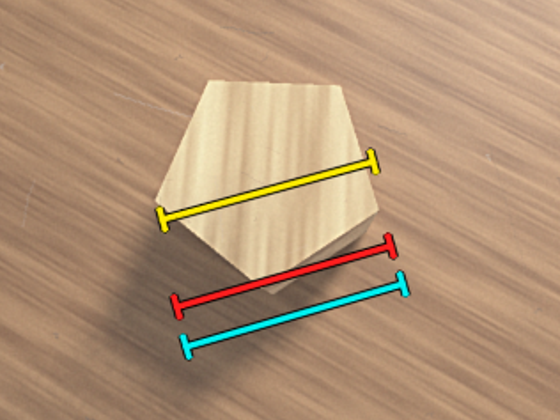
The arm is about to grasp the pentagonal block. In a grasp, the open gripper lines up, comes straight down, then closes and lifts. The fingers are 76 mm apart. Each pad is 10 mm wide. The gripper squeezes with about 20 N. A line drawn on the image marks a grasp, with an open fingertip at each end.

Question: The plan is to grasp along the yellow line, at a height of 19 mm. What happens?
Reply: It's held firmly, and lifts cleanly.
